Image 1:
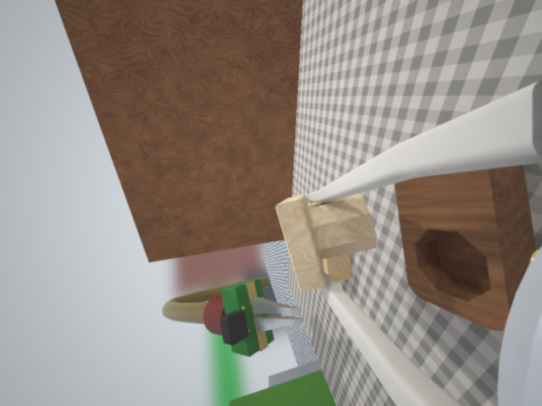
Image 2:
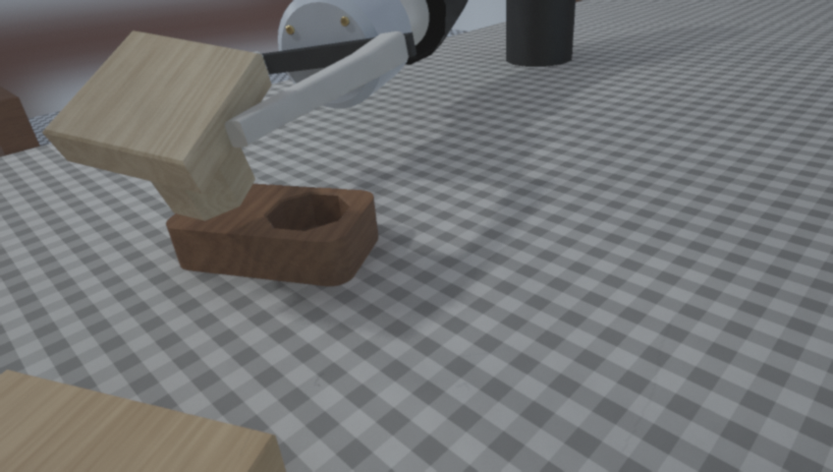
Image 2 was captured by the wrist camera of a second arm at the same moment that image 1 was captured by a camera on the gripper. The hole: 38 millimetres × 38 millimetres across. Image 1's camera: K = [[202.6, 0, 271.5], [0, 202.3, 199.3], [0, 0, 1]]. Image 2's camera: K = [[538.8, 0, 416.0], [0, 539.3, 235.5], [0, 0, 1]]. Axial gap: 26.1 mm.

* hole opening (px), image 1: [445, 263]
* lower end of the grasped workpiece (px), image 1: [365, 219]
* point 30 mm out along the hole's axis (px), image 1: [403, 273]
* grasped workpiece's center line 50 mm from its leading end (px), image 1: [296, 236]
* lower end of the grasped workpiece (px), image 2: [210, 183]
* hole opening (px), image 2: [307, 209]
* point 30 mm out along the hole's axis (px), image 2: [296, 152]
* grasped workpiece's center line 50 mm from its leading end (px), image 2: [159, 97]
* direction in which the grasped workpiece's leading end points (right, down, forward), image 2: [0.04, 0.54, 0.84]
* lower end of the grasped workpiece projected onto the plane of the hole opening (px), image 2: [225, 235]
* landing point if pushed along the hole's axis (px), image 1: [396, 214]
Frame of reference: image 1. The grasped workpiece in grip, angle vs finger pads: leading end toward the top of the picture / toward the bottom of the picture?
up
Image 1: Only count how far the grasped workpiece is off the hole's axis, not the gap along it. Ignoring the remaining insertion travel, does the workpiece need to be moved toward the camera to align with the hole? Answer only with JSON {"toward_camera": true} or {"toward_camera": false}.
{"toward_camera": true}
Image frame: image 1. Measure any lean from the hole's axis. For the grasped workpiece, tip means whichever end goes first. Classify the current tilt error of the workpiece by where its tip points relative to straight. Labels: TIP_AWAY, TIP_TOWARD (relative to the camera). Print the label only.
TIP_TOWARD
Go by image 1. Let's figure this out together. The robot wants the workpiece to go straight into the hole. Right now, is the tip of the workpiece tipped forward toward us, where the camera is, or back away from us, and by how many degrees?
Forward toward us, 27 degrees.
